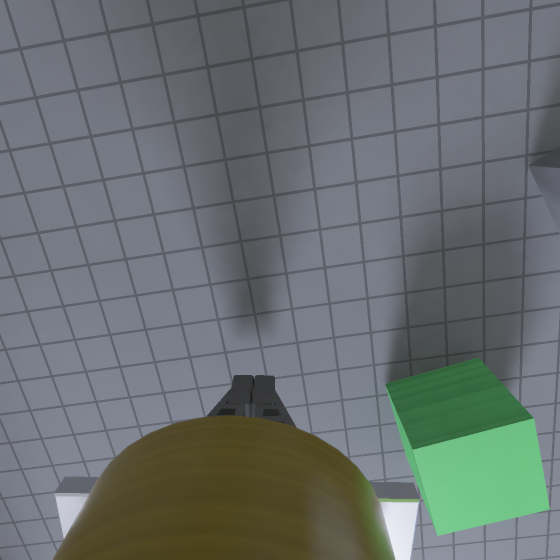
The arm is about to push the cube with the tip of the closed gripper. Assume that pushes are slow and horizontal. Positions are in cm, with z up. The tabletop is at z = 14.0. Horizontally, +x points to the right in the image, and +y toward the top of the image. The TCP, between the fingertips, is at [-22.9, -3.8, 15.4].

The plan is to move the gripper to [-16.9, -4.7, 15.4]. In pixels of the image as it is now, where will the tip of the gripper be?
[413, 412]

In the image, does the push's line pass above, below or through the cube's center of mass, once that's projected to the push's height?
Above it

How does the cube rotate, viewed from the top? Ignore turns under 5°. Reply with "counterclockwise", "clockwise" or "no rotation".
clockwise

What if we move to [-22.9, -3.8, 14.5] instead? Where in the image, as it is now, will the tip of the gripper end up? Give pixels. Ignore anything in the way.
[255, 378]
